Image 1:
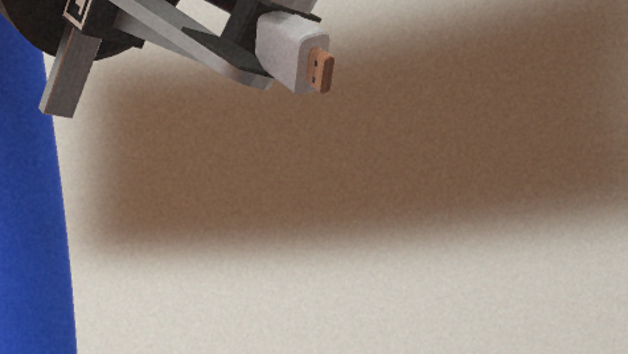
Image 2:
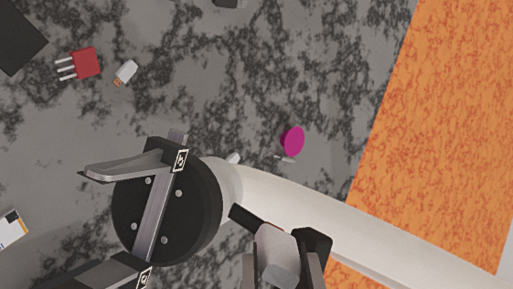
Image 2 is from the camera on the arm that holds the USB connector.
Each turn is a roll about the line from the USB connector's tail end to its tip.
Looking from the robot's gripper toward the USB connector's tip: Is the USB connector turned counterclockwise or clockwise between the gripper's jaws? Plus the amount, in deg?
28 degrees clockwise
